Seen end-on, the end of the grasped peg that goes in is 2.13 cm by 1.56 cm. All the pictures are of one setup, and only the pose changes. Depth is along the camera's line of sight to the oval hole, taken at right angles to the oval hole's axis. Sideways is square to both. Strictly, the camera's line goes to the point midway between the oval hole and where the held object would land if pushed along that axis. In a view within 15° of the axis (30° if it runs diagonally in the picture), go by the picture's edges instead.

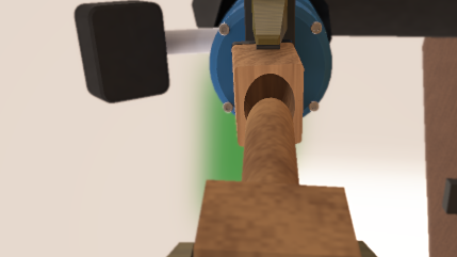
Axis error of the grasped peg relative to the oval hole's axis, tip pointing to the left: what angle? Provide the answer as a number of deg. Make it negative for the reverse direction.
-5

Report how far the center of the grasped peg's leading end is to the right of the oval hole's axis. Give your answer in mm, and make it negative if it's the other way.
-1.7

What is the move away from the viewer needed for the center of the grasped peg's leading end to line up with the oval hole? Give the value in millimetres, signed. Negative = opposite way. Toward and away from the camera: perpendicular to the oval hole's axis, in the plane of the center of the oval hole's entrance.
0.6

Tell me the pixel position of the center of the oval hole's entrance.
(269, 107)

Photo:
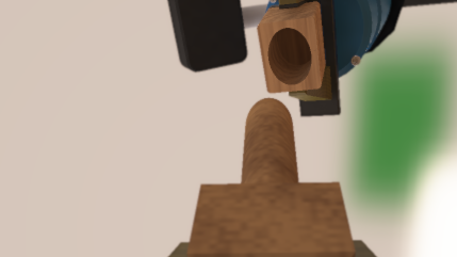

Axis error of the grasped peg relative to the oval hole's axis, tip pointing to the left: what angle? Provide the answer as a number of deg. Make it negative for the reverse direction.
9

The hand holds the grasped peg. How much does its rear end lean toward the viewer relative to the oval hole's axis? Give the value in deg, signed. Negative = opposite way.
4

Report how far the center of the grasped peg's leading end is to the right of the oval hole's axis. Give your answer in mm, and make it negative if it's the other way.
2.2

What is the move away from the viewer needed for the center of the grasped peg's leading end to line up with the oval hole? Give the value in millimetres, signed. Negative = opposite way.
-1.8

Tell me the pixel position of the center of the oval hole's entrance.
(289, 57)

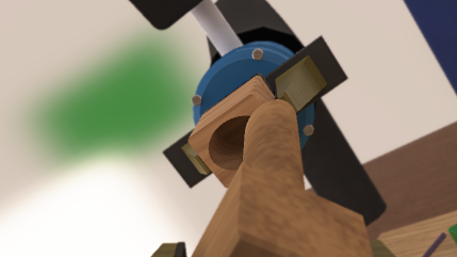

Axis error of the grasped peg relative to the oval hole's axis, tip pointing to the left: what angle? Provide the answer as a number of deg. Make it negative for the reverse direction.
5

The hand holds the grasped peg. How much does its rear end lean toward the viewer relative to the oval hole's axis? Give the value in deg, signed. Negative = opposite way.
-5

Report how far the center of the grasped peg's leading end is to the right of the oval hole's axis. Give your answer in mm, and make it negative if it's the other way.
9.1

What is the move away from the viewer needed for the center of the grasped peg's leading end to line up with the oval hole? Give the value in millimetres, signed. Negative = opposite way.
12.5

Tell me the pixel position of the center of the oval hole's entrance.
(238, 143)

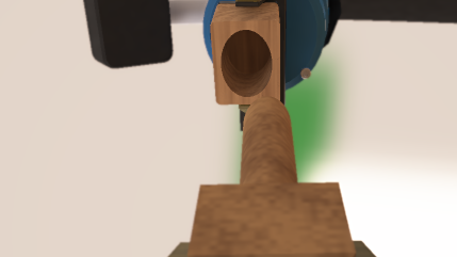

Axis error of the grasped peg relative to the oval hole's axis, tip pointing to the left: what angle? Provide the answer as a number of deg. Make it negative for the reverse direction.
1

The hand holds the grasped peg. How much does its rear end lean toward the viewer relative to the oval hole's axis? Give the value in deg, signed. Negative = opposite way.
0

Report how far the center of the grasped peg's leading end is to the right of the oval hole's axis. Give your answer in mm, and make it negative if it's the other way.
7.9

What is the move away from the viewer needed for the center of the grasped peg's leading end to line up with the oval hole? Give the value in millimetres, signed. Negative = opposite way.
-10.8

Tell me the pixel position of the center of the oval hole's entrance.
(246, 64)

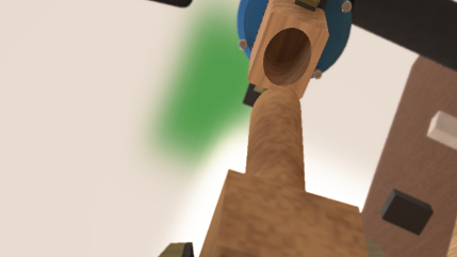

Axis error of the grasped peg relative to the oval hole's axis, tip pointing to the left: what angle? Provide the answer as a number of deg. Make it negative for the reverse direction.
0

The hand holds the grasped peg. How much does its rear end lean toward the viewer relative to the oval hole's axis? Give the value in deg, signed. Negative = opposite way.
0

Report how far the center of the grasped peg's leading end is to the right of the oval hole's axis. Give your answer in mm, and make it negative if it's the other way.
-4.1

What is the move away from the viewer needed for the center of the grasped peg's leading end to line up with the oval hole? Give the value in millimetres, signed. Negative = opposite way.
0.6

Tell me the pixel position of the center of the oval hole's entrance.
(287, 58)

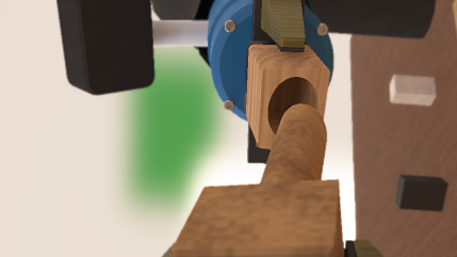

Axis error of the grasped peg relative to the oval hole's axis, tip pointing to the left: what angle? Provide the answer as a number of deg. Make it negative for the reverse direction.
-16

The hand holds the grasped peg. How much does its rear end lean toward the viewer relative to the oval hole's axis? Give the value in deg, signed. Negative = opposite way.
12

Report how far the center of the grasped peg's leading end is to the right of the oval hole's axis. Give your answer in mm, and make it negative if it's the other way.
-1.3

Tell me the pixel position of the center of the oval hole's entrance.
(292, 109)

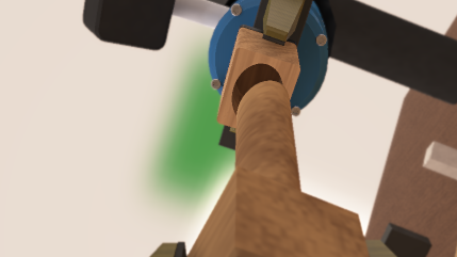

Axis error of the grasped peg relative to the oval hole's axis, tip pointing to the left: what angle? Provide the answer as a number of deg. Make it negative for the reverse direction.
2

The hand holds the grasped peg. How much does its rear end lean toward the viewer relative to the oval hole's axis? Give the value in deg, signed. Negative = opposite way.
-6

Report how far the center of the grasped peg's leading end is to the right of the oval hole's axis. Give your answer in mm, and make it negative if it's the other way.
2.0

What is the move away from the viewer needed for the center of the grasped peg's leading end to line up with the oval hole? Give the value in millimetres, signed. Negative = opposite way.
5.9

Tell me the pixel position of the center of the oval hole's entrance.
(257, 95)

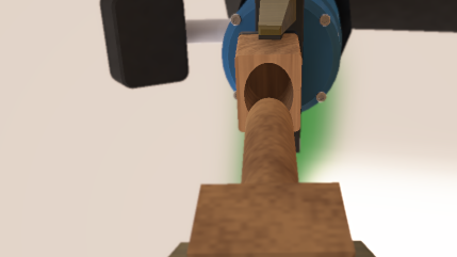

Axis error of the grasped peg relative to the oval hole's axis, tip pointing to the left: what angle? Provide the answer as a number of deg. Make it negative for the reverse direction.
0

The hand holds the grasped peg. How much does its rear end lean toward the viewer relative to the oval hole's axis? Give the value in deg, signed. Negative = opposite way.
0

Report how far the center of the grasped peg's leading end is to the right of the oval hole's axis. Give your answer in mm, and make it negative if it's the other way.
0.0

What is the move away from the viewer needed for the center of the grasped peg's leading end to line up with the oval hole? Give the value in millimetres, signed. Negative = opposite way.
0.0

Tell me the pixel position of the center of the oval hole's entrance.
(268, 95)
